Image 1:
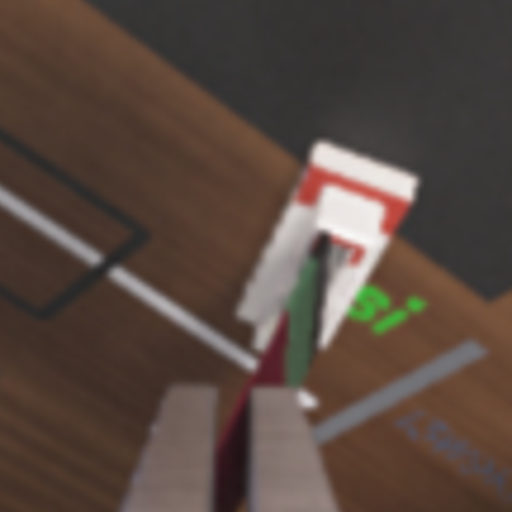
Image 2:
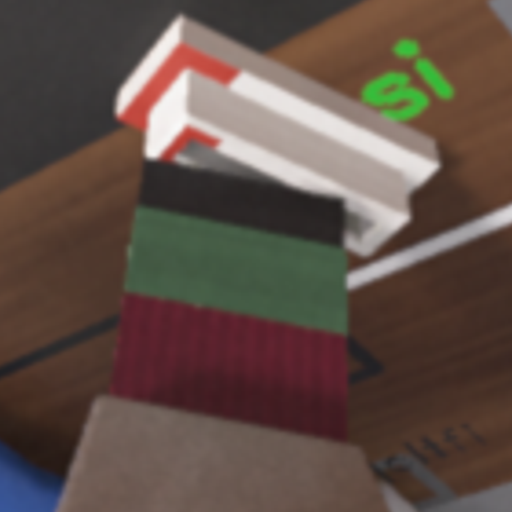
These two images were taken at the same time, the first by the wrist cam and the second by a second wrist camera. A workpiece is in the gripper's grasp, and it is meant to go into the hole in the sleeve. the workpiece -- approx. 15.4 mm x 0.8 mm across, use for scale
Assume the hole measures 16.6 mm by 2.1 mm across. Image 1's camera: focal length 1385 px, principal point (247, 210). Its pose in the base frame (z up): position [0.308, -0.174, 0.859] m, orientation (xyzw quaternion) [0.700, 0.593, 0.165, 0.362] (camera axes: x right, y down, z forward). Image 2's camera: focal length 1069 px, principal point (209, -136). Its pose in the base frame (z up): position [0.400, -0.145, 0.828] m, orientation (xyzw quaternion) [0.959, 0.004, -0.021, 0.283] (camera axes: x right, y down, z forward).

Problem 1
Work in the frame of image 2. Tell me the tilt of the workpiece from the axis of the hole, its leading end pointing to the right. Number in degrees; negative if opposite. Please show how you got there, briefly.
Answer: Leading end at (245, 180)
10 mm back along its center line: (236, 314)
If it were straight, that would be at (243, 299)
The difference has a component of 7.2 px to the left
At about 14.99 px/mm, that's 7.2 / 14.99 = 0.5 mm
Its rear end leans asin(0.5 / 10) = 3° that way, so its leading end points to the right
Answer: 3

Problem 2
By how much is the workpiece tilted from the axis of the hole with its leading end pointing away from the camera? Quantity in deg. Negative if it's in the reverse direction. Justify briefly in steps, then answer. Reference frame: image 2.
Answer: If it were straight, the workpiece would be seen about 49° from end-on
It's seen about 60° from end-on
Its rear end leans 60 - 49 = 11° further from the camera, so its leading end points nearer to the camera
Answer: -11

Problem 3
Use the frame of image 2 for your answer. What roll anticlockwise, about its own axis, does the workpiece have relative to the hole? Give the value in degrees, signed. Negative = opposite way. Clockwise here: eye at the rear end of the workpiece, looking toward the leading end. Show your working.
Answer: Across its leading end, its midline runs from (144, 158) to (344, 201)
Matched to the hole, that would run from (154, 144) to (330, 213)
So it's rolled about 16° anticlockwise
Answer: 16

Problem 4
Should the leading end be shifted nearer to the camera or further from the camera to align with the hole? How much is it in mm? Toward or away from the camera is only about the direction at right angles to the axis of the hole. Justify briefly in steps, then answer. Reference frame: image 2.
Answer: Image 2: leading end at (245, 180), hole at (279, 192)
Image 1: leading end at (323, 285), hole at (309, 300)
Let g be the gap along the axis, d the offset away from image 2's camera, and s the offset to the right in image 2
s ≈ -2.6 mm
In image 2 it looks -0.9 mm out along the axis: 0.77 g + 0.64 d + 0.01 s = -0.9
In image 1 it looks 0.9 mm across the axis (right is positive): -0.93 d + 0.37 s = 0.9
Solving: g = 0.5 mm, d = -2.0 mm
Answer: Further, 2.0 mm
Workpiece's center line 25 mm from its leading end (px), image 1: (216, 503)
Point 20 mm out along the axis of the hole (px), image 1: (270, 477)
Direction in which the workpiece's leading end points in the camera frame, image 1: [0.38, -0.67, 0.64]
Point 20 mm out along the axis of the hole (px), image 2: (284, 460)
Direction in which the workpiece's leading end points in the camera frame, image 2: [0.08, -0.69, 0.72]
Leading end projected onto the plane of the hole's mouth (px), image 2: (245, 173)
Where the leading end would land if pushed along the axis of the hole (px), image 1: (324, 281)
